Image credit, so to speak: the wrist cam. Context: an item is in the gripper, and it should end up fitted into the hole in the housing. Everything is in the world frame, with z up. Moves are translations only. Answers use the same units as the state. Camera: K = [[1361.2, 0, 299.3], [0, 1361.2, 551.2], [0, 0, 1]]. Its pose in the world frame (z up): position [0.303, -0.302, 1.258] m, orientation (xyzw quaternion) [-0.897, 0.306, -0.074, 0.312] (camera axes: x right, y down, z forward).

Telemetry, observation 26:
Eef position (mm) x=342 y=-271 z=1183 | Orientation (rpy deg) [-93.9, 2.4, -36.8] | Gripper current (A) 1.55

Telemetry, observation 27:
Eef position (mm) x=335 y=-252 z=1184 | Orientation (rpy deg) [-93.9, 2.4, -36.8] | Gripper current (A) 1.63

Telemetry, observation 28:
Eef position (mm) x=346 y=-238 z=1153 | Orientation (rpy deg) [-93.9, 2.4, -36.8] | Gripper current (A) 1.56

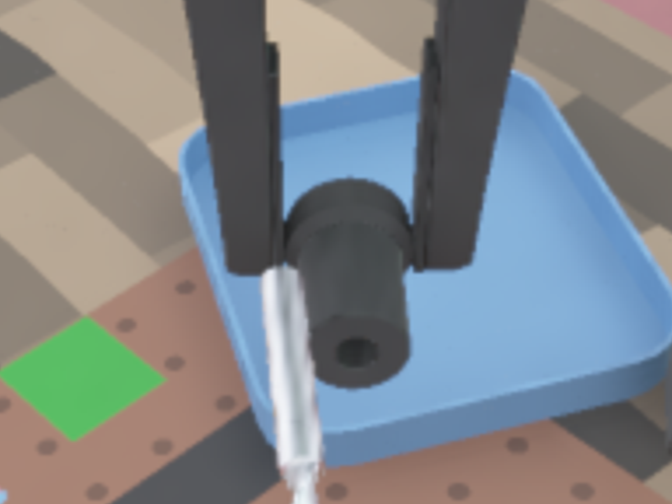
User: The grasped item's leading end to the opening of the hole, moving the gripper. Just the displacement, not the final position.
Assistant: x=7 y=-4 z=-13
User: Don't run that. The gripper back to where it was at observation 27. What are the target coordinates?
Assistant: x=335 y=-252 z=1184
